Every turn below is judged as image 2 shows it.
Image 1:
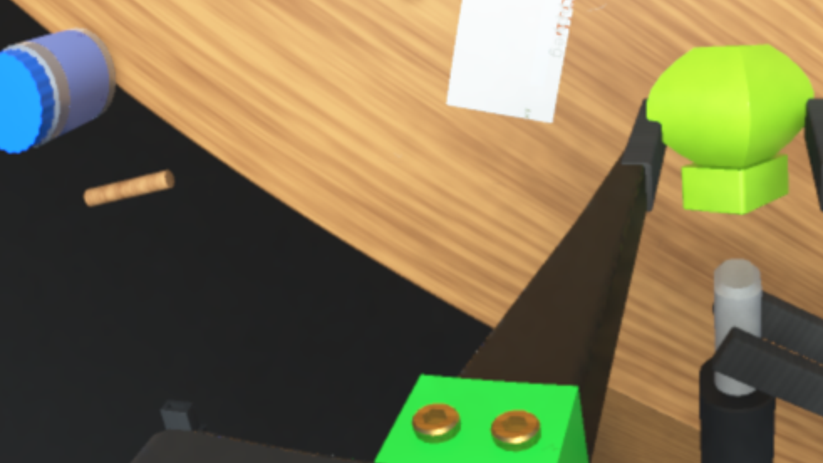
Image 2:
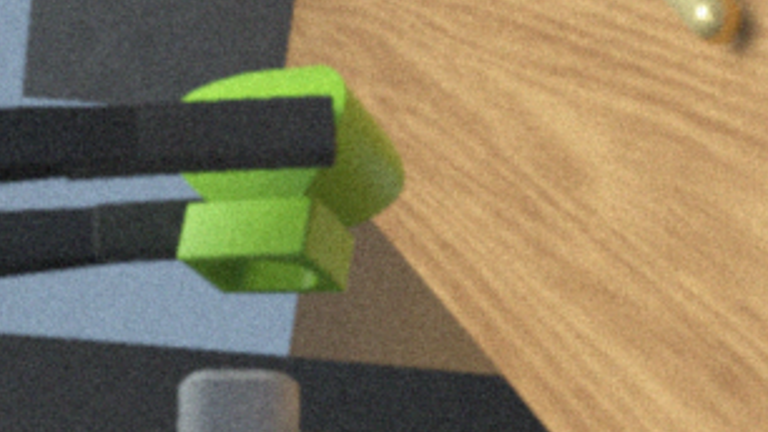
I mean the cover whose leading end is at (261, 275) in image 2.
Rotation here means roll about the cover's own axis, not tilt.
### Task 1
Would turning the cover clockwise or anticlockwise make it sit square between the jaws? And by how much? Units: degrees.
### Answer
Clockwise, 28°
